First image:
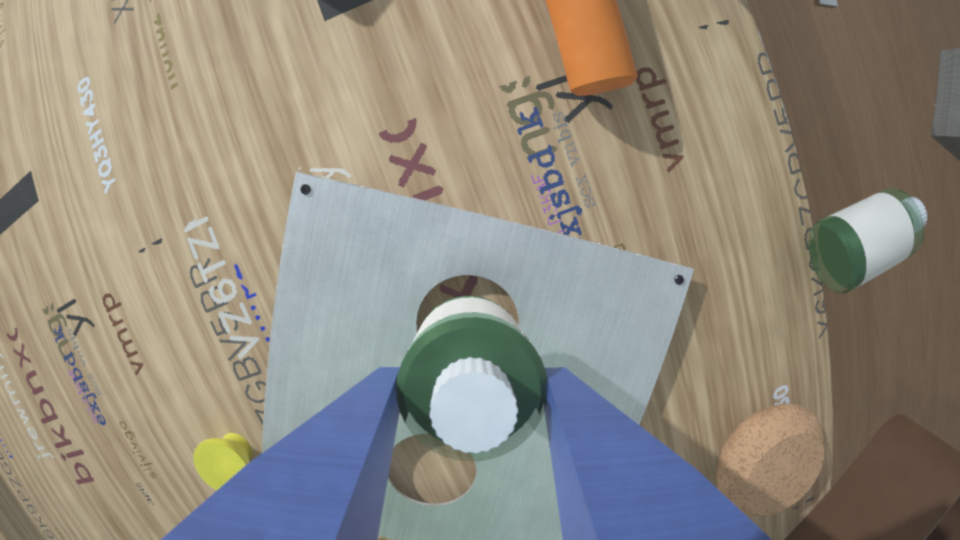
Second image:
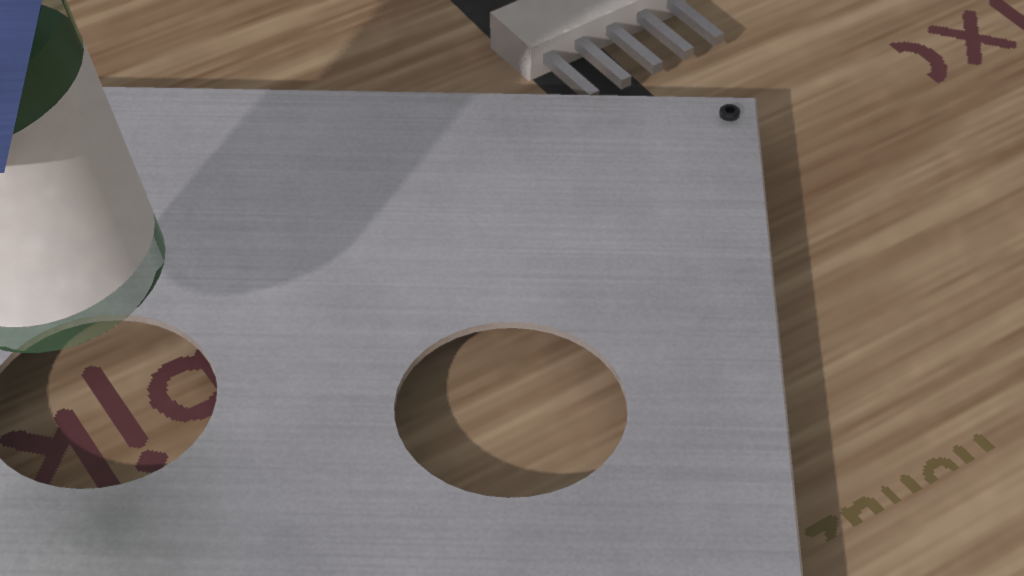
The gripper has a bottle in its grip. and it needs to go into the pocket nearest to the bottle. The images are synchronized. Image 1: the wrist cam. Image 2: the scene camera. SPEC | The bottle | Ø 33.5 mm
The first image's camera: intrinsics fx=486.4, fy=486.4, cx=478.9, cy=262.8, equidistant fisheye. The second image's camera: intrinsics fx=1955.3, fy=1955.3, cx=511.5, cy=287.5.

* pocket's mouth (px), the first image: (467, 325)
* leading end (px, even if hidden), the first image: (469, 347)
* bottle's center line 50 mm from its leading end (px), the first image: (472, 391)
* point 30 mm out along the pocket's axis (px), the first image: (466, 354)
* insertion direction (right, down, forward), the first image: [-0.02, -0.19, 0.98]
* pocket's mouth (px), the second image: (100, 397)
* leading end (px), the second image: (65, 281)
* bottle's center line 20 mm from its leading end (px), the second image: (21, 189)
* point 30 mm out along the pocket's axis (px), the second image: (71, 269)
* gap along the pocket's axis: 27 mm
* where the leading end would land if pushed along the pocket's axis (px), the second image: (91, 395)
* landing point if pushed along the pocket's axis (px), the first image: (469, 321)
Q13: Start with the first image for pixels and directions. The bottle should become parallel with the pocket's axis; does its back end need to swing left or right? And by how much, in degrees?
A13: left, 1°
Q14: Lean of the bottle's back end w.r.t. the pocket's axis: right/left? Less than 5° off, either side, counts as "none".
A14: none
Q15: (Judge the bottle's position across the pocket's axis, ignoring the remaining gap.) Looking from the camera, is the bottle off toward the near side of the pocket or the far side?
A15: Near side
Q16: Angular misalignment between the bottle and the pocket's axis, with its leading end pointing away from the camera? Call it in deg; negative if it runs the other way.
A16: 9
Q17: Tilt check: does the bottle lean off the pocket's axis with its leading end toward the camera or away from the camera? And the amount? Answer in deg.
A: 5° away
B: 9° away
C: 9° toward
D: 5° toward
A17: B
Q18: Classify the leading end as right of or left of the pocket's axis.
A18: right
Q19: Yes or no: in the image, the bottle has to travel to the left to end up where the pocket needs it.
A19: Yes
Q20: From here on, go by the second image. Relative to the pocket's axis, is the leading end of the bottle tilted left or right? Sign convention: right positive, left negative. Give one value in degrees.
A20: 9
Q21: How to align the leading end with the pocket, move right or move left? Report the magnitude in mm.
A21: right, 1 mm
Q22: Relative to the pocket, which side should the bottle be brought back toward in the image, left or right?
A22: Right
